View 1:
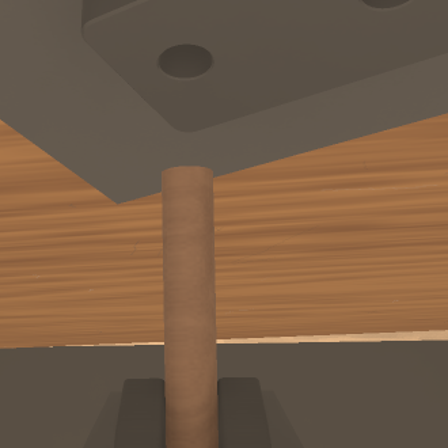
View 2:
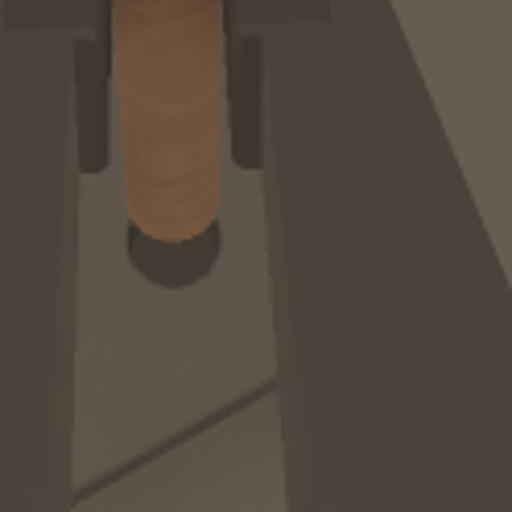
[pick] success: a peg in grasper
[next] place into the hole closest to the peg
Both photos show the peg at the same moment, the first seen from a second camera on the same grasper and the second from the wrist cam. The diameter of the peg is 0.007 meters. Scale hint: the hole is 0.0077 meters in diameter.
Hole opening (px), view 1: (185, 63)
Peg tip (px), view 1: (187, 172)
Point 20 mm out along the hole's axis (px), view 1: (187, 188)
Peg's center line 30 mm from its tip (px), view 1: (191, 395)
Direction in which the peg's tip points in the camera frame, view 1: [-0.02, -1.00, 0.06]
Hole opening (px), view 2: (173, 239)
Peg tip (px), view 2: (172, 198)
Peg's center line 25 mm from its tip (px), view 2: (167, 28)
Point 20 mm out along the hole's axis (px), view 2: (172, 193)
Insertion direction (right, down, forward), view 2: [-0.01, 0.31, 0.95]
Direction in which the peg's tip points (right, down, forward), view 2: [0.00, 0.55, 0.83]
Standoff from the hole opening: 17.6 mm
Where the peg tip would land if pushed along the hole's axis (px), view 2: (173, 238)
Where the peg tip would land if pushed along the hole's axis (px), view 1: (185, 63)

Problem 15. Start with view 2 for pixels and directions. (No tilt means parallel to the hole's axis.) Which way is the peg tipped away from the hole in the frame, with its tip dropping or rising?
dropping

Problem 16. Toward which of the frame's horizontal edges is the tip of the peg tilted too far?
Toward the bottom edge

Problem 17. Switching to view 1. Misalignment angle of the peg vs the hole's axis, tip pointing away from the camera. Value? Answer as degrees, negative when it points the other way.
-15.4
